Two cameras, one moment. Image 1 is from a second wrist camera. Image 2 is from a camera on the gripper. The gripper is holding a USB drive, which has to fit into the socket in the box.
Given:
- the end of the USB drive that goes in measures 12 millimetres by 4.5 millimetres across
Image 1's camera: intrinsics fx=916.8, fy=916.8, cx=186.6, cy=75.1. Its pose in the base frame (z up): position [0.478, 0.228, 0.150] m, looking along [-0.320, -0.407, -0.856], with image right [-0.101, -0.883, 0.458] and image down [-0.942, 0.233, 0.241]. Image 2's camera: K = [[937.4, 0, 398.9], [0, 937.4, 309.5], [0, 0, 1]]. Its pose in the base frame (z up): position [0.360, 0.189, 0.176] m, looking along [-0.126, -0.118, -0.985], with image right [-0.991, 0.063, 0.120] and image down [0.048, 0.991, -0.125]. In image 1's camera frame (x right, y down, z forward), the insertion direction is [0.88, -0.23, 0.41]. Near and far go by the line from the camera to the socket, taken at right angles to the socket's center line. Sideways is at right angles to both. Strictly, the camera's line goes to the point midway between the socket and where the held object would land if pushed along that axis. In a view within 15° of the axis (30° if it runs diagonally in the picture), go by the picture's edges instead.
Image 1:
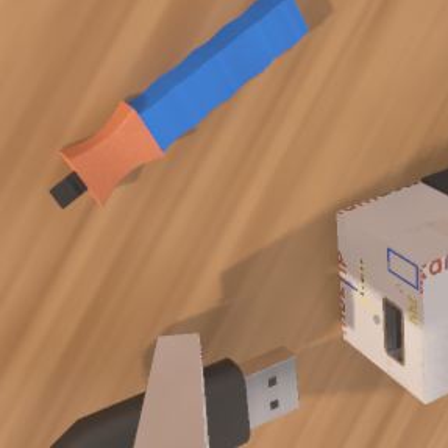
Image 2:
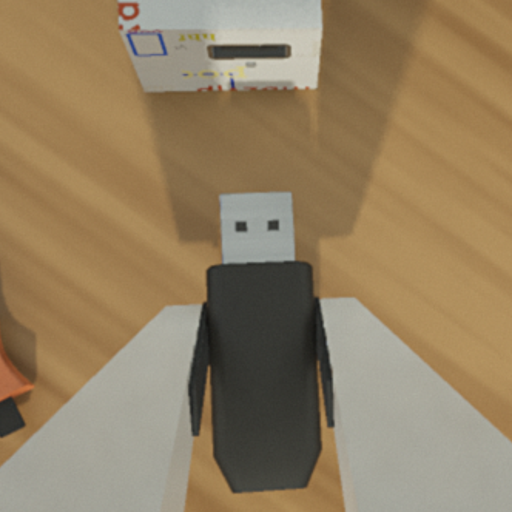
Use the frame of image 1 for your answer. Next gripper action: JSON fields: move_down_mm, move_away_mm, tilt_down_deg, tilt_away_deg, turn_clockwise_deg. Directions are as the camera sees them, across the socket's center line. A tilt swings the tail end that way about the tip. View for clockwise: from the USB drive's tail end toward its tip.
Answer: {"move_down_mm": 0.0, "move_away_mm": 0.0, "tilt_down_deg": 0, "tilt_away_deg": 0, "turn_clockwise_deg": 0}

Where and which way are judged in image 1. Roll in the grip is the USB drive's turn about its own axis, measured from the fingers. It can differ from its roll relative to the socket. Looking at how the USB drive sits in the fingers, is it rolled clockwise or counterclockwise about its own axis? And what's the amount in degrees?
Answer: 0 deg

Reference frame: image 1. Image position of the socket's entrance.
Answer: (393, 331)

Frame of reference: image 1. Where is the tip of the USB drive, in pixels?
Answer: (291, 376)

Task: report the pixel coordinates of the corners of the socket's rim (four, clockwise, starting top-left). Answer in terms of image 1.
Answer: (385, 299), (401, 311), (402, 363), (386, 351)

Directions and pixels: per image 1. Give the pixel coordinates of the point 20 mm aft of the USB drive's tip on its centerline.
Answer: (202, 415)

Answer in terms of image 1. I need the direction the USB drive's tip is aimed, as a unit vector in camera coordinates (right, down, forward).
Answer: [0.88, -0.23, 0.41]

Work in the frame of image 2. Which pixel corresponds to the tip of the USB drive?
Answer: (256, 195)

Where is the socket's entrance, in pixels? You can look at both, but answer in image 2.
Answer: (249, 51)

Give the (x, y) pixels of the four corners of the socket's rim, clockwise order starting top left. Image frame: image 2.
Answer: (211, 46), (286, 45), (286, 56), (213, 57)

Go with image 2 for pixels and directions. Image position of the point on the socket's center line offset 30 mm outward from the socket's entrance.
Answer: (257, 222)

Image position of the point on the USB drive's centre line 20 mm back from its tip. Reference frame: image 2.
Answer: (261, 313)

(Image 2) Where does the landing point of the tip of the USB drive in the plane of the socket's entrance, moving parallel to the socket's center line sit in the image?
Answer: (249, 51)

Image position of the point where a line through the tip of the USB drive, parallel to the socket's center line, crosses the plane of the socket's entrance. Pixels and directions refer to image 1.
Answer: (393, 331)
